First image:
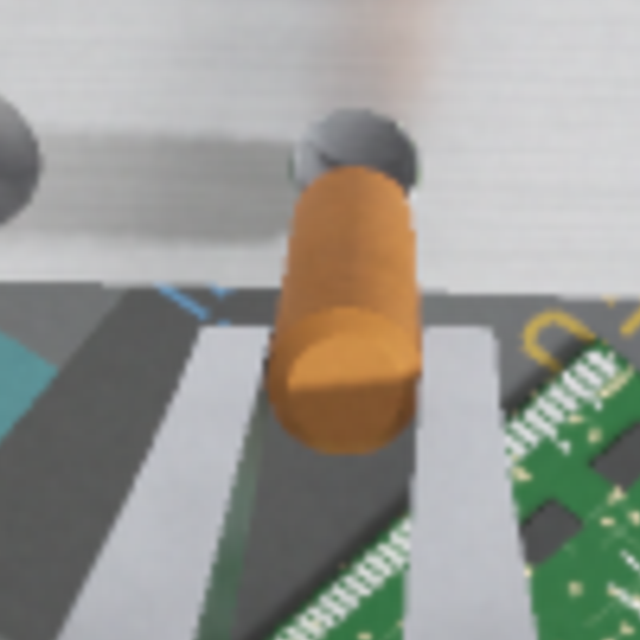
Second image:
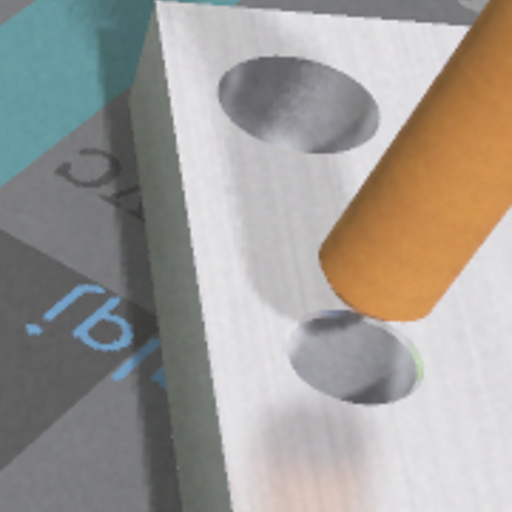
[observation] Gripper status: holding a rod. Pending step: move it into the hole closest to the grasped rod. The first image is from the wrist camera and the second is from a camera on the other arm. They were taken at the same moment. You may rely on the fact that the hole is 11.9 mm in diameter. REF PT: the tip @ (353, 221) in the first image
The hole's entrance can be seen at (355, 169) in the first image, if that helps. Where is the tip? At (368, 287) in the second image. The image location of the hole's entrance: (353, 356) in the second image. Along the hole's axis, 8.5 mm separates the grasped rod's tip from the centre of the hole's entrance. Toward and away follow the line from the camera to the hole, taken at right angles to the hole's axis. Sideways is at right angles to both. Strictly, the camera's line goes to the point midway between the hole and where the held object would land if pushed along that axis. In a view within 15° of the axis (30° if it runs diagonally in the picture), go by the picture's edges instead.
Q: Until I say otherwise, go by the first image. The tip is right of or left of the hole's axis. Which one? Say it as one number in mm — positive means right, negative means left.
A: 0.5
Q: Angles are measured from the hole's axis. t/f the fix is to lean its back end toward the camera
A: false
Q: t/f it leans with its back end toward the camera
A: true
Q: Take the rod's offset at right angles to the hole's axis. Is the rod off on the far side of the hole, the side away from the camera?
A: Yes
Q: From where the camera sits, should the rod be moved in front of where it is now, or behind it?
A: in front
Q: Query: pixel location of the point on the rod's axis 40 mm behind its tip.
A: (345, 378)
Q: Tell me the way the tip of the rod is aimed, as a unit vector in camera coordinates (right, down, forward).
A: [-0.05, -0.20, 0.98]
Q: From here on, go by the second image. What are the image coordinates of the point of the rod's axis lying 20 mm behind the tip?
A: (490, 119)
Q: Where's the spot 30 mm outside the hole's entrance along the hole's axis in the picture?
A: (459, 86)
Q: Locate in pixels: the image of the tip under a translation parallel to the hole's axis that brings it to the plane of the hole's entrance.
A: (341, 357)
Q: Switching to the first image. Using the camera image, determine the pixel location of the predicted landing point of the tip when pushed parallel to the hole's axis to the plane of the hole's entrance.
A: (358, 179)
